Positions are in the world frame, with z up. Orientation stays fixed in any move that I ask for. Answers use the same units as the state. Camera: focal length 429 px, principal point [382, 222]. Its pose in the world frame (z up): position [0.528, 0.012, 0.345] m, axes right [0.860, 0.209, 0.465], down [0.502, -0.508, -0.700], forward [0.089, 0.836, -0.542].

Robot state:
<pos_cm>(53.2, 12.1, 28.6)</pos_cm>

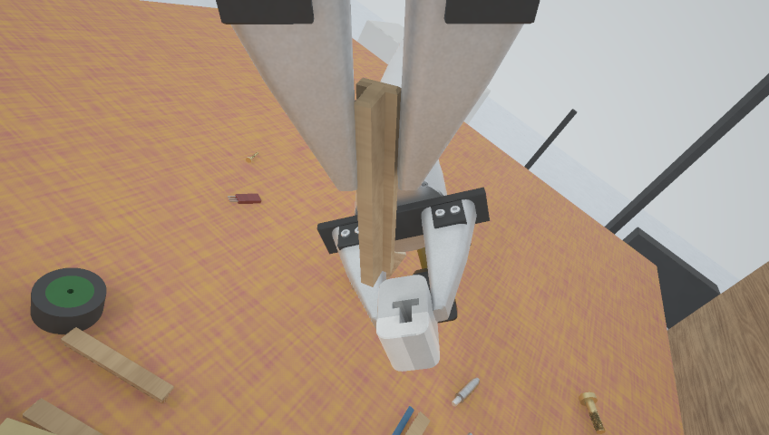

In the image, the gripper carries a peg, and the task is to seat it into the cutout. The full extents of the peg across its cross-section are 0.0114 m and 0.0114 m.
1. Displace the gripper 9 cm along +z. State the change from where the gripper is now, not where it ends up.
(0.0, 0.0, 9.0)

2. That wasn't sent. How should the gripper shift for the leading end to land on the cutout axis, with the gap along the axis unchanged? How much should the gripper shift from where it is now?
(0.3, 0.5, 0.4)
